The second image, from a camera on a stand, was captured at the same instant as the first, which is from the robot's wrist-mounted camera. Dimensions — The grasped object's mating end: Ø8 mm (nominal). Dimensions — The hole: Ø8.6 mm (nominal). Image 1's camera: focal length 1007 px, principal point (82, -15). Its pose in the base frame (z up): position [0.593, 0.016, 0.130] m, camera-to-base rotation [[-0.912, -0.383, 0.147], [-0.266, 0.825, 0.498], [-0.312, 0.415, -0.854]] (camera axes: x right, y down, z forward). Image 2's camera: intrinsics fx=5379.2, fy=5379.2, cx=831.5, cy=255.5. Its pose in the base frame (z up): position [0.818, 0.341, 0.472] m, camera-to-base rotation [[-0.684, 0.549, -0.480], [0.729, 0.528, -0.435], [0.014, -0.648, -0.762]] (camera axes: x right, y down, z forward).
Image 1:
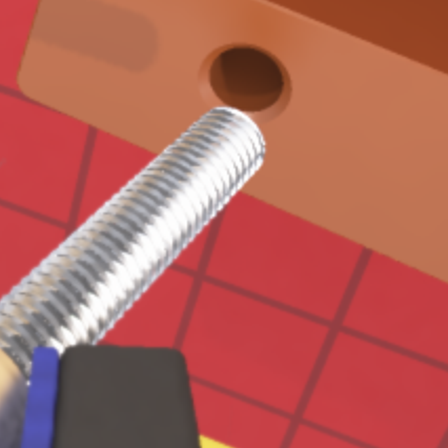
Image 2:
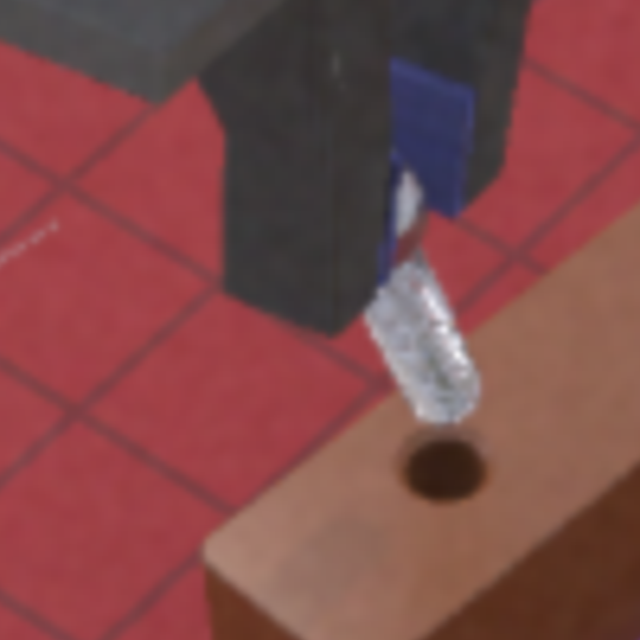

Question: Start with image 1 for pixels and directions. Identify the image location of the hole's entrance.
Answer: (244, 84)

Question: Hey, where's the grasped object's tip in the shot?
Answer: (233, 138)

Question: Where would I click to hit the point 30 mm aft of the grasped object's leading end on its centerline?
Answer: (64, 306)

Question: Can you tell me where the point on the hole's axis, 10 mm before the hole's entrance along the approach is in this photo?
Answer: (227, 131)

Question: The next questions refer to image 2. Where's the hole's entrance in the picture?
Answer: (445, 463)

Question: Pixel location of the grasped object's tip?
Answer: (444, 391)

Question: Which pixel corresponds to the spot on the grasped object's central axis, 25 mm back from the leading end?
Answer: (396, 290)

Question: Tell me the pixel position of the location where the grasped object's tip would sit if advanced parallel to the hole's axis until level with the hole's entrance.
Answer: (448, 458)

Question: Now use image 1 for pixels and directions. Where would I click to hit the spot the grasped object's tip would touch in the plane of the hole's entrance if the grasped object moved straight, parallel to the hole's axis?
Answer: (251, 85)

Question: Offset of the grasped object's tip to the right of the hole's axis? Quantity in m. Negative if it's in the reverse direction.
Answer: 0.0008

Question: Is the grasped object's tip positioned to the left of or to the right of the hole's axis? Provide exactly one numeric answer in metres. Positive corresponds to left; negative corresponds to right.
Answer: -0.0008

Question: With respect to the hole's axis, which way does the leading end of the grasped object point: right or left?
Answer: right

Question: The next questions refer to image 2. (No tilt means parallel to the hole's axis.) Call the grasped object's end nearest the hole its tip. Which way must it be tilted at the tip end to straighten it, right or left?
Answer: left

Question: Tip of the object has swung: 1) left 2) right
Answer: 2
